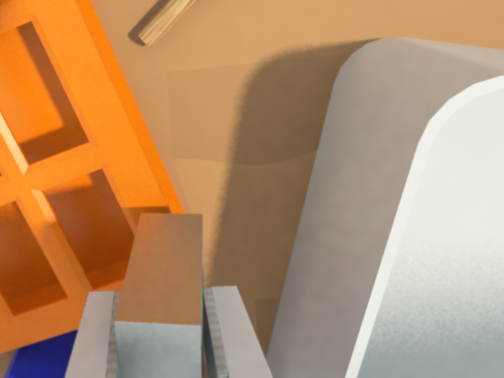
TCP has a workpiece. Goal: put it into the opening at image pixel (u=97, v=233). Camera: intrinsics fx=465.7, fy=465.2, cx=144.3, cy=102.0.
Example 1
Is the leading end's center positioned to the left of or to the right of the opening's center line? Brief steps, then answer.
Leading end at (173, 265), opening at (97, 233)
Gap along the axis ≈ 4.1 mm
Pushed straight in, it lands at (173, 256)
Its miss has a component of 78.7 px to the right
Scale that way ≈ 3.58 px/mm
Offset = 78.7 / 3.58 = 22.0 mm
So: Right
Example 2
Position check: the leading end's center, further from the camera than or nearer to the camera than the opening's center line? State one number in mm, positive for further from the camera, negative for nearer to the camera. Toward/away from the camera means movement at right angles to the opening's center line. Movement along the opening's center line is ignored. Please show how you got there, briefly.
Leading end at (173, 265), opening at (97, 233)
Gap along the axis ≈ 4.1 mm
Pushed straight in, it lands at (173, 256)
Its miss has a component of 12.5 px further from the camera
Scale that way ≈ 3.12 px/mm
Offset = 12.5 / 3.12 = 4.0 mm
So: 4.0
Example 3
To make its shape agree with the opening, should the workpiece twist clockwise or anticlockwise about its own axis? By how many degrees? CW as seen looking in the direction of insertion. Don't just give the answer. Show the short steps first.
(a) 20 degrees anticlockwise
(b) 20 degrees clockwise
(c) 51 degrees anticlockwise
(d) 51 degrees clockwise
Across its leading end, its midline runs from (144, 264) to (203, 266)
Matched to the opening, that would run from (146, 272) to (201, 257)
So it's rolled about 20° clockwise
So: a
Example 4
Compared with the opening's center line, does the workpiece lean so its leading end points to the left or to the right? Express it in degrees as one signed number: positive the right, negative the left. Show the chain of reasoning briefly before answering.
Leading end at (173, 265)
30 mm back along its center line: (164, 356)
If it were straight, that would be at (174, 353)
The difference has a component of 10.1 px to the left
At about 4.77 px/mm, that's 10.1 / 4.77 = 2.1 mm
Its rear end leans asin(2.1 / 30) = 4° that way, so its leading end points to the right
So: 4
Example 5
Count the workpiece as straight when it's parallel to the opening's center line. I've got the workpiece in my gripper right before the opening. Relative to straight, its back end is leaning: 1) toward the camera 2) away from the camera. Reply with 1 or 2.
2
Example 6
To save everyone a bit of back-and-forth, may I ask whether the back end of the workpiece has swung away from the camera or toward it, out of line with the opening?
Away
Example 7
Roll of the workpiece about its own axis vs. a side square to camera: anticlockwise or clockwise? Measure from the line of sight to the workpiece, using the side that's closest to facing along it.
Anticlockwise
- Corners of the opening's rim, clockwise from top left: (40, 192), (101, 169), (151, 273), (92, 292)
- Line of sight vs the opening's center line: 33 degrees
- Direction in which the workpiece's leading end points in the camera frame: [0.12, -0.31, 0.94]
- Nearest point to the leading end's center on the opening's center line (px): (94, 242)
